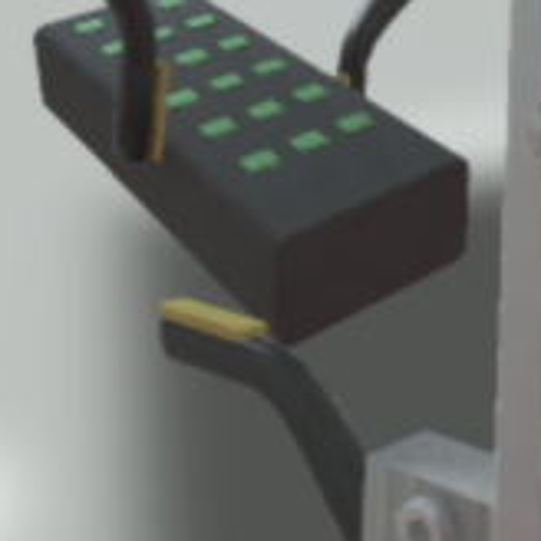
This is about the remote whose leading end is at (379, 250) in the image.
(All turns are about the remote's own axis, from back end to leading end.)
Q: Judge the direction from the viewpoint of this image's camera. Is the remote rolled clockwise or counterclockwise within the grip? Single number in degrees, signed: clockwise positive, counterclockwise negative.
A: -22.6
